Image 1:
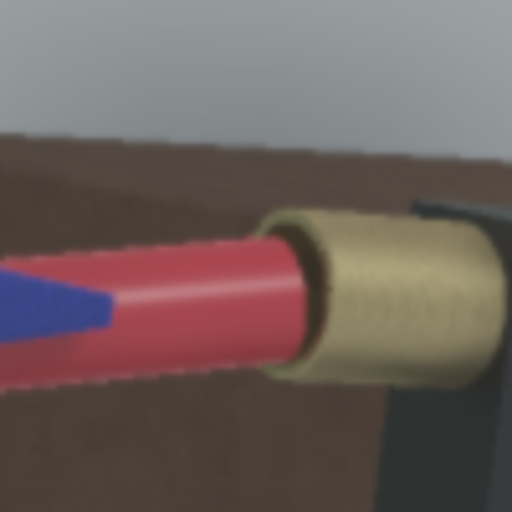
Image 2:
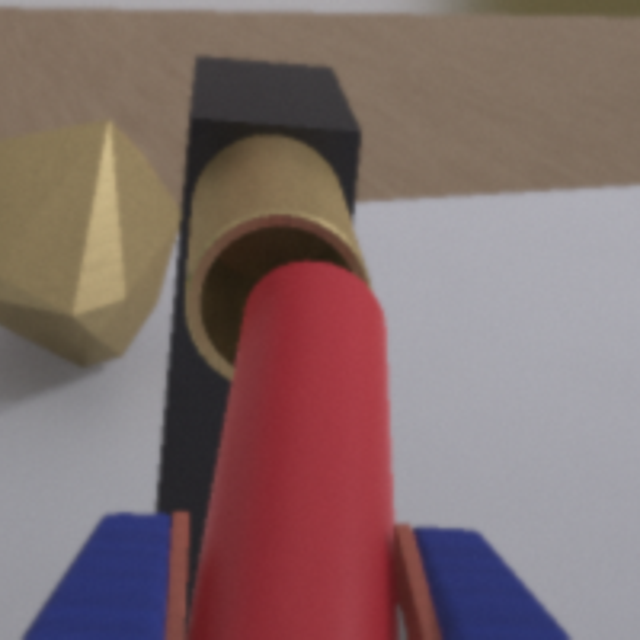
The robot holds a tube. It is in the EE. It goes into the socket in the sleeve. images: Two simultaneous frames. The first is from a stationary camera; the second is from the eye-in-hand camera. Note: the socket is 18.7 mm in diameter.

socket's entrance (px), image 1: [283, 293]
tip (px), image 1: [277, 299]
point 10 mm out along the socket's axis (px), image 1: [219, 289]
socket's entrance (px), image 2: [279, 303]
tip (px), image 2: [314, 325]
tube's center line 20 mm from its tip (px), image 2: [305, 465]
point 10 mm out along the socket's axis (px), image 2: [285, 350]
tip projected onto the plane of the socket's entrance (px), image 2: [311, 310]
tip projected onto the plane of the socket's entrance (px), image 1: [300, 301]
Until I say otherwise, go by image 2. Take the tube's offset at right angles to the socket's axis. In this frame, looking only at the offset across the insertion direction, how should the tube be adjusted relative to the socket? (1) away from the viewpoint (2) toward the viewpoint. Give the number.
2
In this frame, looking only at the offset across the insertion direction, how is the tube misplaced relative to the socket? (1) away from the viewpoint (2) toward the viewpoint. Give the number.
1
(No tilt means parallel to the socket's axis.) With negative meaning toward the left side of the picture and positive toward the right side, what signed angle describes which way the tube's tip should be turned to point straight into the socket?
-9.3°
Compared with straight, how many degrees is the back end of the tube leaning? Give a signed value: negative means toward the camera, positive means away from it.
+7.1°
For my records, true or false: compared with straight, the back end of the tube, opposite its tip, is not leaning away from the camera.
False
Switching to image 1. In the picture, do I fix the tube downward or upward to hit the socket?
Fix it upward in the picture.
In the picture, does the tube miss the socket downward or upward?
It misses downward in the picture.
